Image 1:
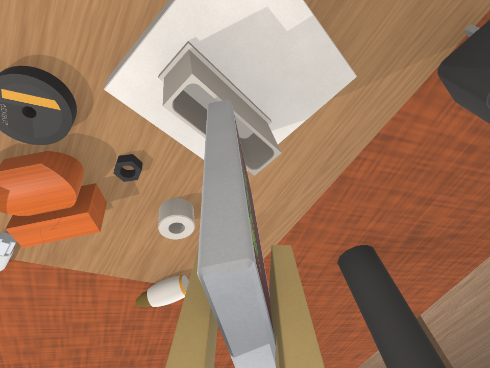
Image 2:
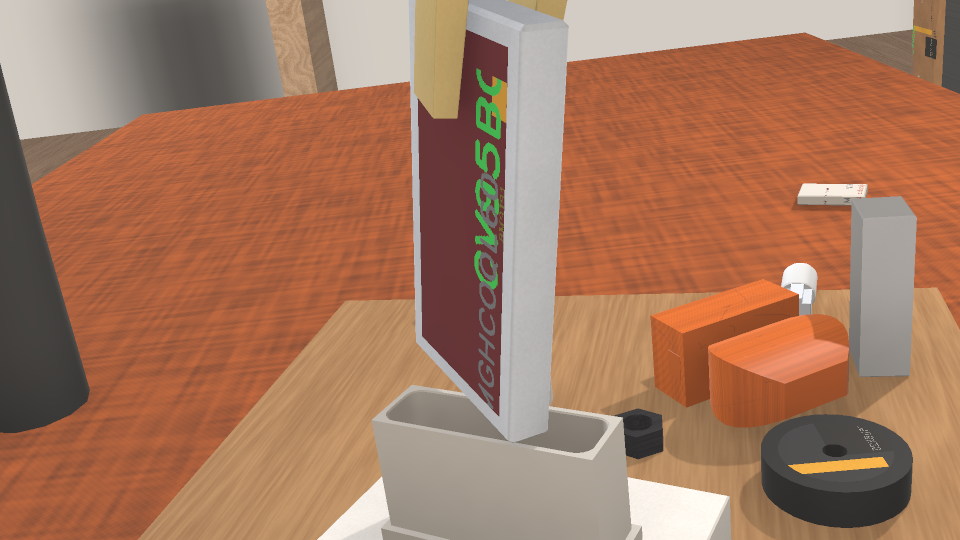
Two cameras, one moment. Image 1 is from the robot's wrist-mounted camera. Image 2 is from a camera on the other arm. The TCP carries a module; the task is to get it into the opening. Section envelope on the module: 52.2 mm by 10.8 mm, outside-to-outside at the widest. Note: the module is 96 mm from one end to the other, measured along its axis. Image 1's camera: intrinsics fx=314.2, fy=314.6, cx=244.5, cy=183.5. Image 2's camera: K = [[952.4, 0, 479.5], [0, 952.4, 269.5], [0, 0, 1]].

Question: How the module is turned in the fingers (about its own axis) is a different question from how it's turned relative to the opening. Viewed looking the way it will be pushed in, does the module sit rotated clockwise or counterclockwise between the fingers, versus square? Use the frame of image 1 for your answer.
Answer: counterclockwise
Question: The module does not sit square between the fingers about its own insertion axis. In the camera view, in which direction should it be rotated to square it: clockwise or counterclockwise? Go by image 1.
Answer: Clockwise
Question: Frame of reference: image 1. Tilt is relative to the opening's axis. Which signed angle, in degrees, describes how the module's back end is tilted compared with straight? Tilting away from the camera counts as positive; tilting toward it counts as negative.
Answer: -9°
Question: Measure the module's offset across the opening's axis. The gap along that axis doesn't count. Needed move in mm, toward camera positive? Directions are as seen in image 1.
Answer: 8 mm
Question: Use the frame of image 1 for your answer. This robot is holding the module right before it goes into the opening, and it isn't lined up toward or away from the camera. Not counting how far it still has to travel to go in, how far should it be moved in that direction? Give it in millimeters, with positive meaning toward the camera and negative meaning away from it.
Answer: +8 mm
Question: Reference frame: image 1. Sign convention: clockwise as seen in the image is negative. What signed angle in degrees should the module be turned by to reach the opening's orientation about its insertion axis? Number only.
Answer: 33
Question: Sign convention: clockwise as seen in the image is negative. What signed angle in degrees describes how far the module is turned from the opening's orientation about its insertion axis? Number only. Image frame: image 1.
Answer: -33
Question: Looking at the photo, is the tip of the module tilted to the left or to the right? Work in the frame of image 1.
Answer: To the right.
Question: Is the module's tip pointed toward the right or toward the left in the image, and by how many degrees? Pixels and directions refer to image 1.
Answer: Toward the right, 4°
